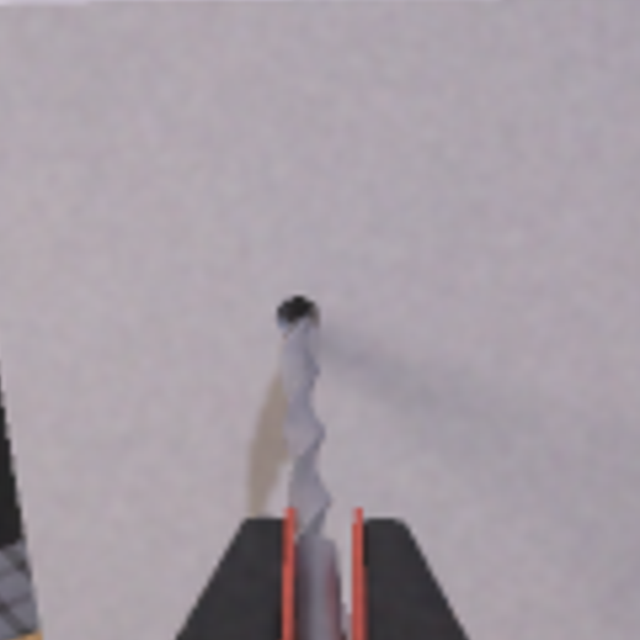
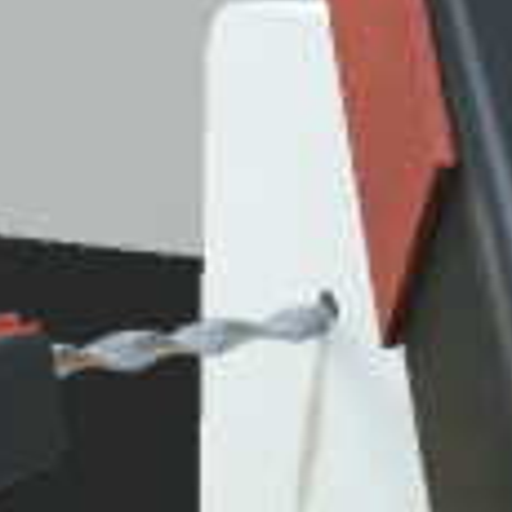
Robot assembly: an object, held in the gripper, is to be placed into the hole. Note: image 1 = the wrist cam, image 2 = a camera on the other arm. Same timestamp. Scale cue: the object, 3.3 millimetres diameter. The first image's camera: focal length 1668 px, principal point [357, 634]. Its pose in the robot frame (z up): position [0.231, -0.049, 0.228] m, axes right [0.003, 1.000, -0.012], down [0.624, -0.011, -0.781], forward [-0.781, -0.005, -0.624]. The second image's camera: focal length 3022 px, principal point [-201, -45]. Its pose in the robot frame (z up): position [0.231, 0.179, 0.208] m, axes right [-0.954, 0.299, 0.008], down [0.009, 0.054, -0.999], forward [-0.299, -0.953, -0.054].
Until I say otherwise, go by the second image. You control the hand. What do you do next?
Swing the object's tail end 5° up in the image and 3° away from the camera, pivoting on its leading end. Shift the object 0.9 mm up in the image. Then guide it straight in.
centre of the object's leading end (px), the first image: [297, 329]
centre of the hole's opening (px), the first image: [298, 317]
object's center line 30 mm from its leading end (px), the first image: [315, 568]
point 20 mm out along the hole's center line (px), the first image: [291, 448]
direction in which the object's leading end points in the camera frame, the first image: [-0.07, -0.68, 0.73]
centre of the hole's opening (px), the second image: [327, 309]
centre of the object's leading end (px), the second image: [324, 320]
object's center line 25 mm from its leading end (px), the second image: [64, 361]
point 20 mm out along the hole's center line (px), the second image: [114, 320]
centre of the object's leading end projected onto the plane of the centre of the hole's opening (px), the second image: [327, 320]
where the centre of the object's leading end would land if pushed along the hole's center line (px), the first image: [297, 327]
